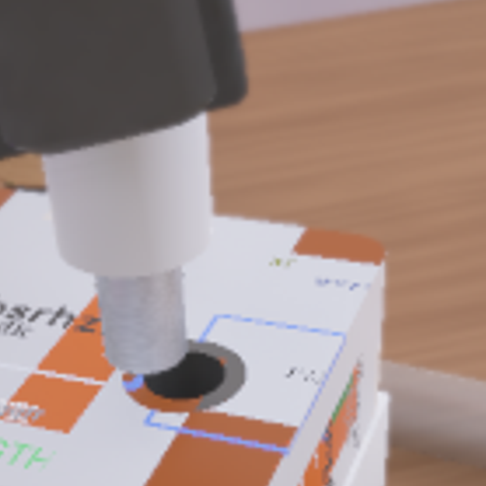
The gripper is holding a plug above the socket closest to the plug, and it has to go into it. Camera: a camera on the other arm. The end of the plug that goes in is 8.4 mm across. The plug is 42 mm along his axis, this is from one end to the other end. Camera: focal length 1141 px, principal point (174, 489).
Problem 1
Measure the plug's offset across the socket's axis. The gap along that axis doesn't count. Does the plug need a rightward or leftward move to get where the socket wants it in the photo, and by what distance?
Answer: Rightward, 3.7 mm
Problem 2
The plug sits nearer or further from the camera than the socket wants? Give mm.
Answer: Nearer, 1.3 mm.
